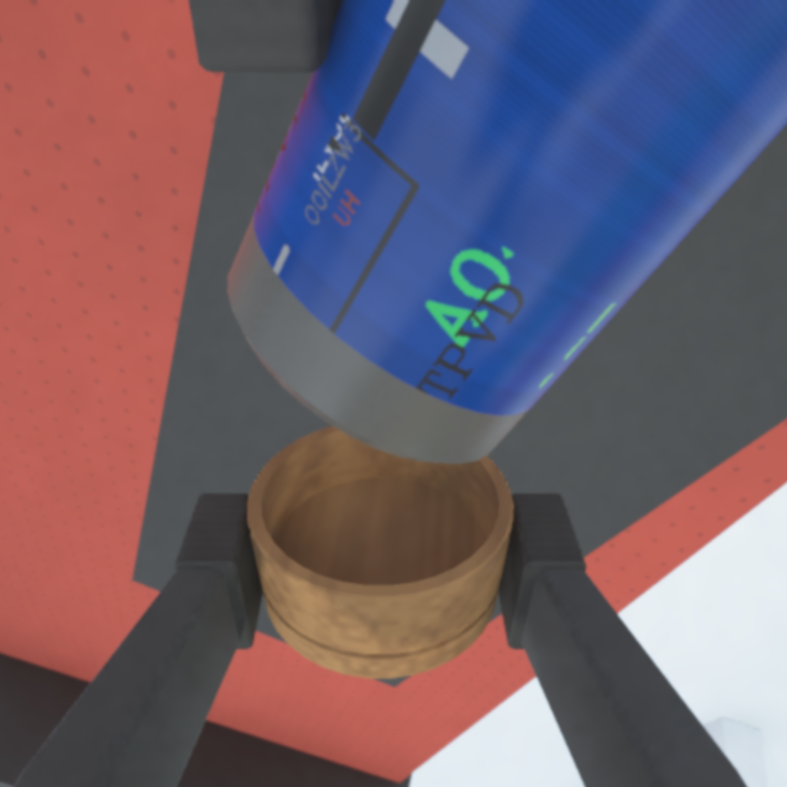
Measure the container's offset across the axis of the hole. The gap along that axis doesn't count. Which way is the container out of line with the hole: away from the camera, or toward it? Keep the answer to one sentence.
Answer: It is out of line toward the camera.

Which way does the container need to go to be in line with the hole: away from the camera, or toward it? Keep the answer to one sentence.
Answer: It needs to go away from the camera.

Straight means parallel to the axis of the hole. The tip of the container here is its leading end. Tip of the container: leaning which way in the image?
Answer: Left

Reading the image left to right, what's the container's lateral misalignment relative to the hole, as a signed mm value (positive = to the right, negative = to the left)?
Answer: -1.4 mm
